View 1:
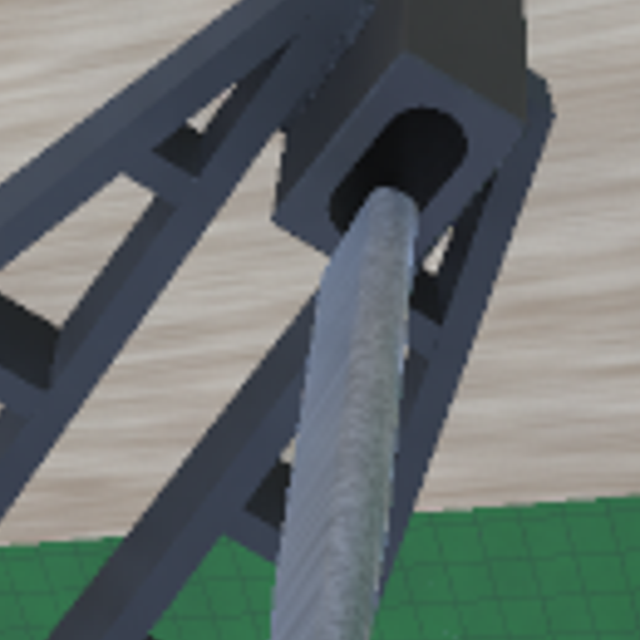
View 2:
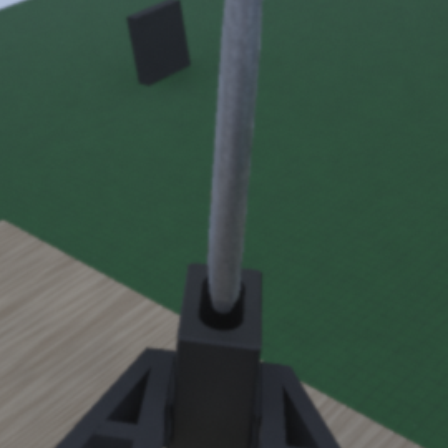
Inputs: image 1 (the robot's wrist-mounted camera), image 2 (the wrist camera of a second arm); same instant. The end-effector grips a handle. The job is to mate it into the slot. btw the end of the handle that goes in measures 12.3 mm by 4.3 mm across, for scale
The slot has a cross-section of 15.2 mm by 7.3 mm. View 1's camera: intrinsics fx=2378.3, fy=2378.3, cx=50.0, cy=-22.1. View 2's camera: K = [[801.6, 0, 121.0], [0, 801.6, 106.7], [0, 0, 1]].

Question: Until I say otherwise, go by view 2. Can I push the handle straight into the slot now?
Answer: No. Twist the handle 7 degrees clockwise, as seen from its rear end. Shift the handle 3.3 mm to the far side. Then push it straight in.
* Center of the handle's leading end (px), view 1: (371, 221)
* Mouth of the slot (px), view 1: (397, 177)
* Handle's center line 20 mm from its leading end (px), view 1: (354, 361)
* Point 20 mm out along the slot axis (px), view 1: (387, 309)
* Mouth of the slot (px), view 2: (222, 301)
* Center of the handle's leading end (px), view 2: (221, 297)
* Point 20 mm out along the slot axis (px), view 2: (231, 193)
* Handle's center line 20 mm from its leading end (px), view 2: (229, 187)
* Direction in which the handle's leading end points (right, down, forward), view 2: [-0.01, 0.91, 0.41]
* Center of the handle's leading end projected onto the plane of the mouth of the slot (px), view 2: (219, 313)
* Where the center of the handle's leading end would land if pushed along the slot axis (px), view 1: (373, 202)
